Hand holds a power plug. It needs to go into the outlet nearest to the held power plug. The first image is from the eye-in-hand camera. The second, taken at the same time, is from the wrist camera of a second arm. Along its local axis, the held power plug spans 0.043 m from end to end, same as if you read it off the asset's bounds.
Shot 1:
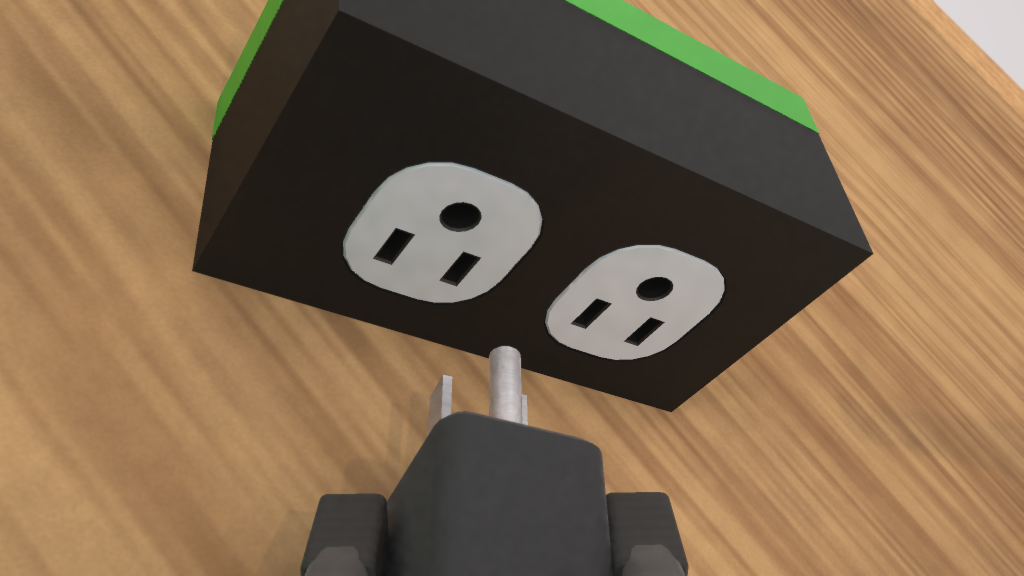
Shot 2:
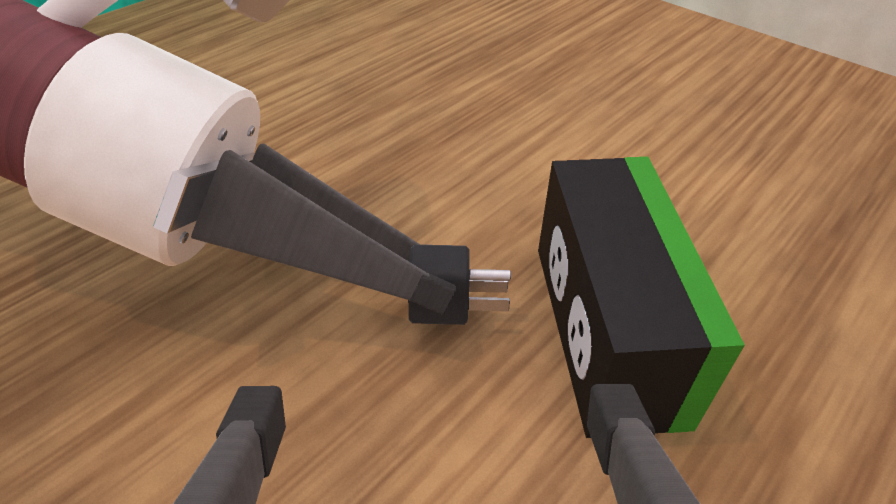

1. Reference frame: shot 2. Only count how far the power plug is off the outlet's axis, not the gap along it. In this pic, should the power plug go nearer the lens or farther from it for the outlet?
Farther
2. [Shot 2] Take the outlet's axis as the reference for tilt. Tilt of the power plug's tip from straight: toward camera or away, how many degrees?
Toward, 3.8°
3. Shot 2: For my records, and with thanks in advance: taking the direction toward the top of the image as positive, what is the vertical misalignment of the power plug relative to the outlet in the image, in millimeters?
-8.9 mm
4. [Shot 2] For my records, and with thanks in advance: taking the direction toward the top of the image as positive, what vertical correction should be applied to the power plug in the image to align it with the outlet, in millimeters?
+8.9 mm
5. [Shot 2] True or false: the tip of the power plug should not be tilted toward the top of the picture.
False
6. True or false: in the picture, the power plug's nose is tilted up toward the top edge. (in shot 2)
False
